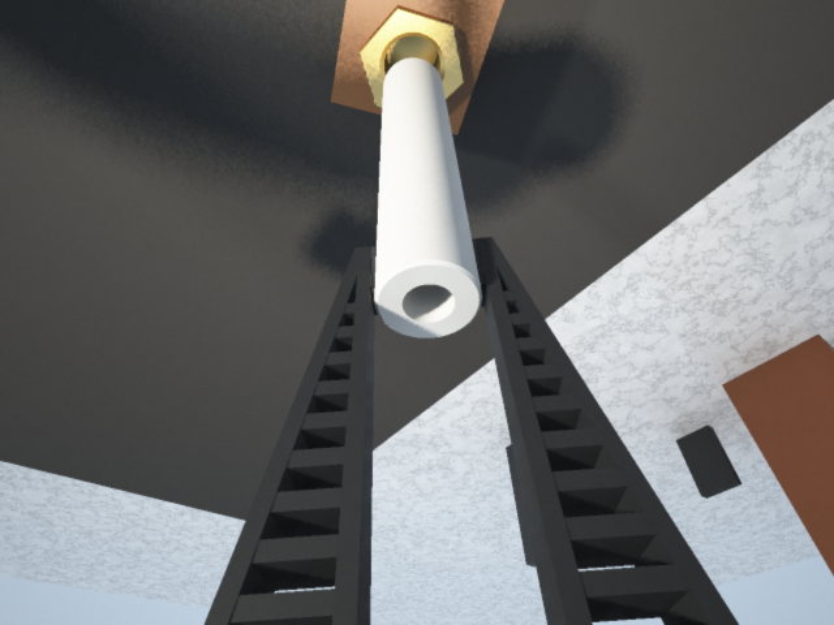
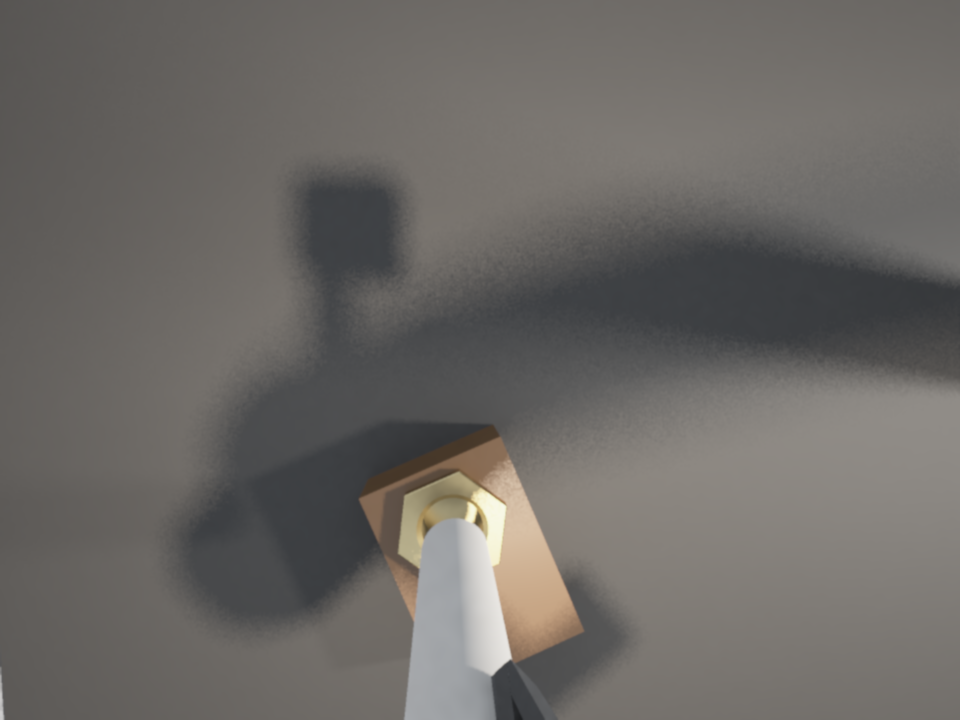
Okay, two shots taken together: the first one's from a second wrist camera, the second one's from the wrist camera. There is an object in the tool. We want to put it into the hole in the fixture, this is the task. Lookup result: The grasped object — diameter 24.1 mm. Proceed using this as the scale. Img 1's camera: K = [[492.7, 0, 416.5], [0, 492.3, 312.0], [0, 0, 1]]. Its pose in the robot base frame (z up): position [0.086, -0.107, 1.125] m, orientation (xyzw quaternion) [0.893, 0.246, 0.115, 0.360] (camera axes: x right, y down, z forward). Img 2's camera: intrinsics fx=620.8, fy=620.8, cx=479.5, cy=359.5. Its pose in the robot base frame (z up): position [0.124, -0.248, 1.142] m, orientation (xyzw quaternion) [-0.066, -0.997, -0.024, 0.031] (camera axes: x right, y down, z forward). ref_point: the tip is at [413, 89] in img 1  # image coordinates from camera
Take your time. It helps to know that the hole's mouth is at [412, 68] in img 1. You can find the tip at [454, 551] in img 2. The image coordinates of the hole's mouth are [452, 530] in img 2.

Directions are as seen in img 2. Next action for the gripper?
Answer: It's lined up and straight, so slide it straight in.
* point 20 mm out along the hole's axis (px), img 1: [413, 85]
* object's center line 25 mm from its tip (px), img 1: [414, 115]
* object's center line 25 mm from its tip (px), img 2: [456, 578]
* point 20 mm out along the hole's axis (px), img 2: [453, 547]
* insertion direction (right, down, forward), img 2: [-0.07, -0.04, 1.00]
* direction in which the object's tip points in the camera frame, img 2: [-0.06, -0.04, 1.00]
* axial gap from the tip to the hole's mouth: 24.9 mm
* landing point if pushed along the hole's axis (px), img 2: [453, 529]
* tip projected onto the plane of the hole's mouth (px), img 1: [411, 68]

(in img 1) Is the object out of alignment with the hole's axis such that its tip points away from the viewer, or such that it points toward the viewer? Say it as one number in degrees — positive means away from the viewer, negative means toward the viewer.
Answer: -0.3
